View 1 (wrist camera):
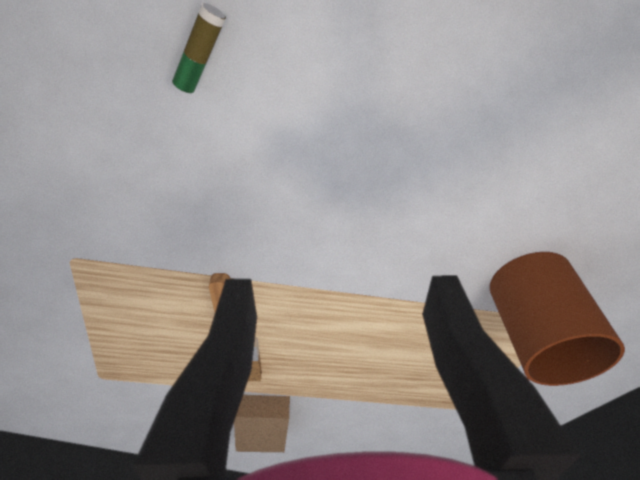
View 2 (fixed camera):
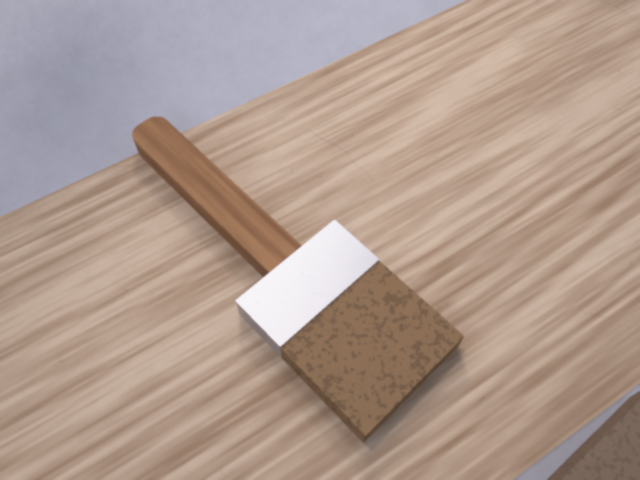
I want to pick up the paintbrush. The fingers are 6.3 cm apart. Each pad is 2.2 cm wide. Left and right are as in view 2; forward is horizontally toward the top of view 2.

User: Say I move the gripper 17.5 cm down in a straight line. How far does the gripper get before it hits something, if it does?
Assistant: About 16.8 cm
